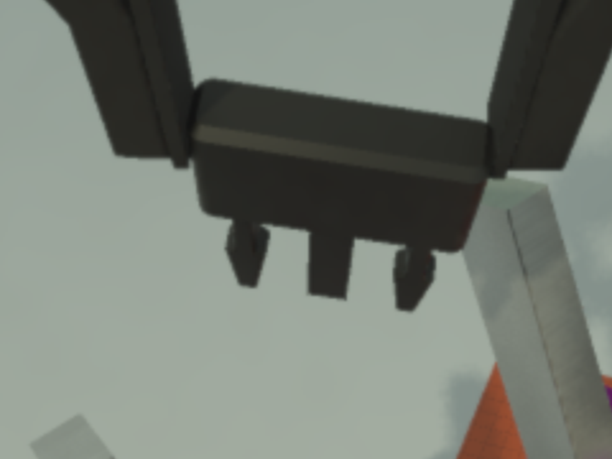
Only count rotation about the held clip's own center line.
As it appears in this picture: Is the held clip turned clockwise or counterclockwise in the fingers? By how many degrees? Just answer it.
7° clockwise

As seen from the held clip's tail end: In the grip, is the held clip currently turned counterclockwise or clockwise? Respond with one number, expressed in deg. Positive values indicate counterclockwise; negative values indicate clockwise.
-7

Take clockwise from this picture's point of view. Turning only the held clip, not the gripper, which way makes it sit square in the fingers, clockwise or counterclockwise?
counterclockwise

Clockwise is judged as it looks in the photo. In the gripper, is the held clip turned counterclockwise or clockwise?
clockwise
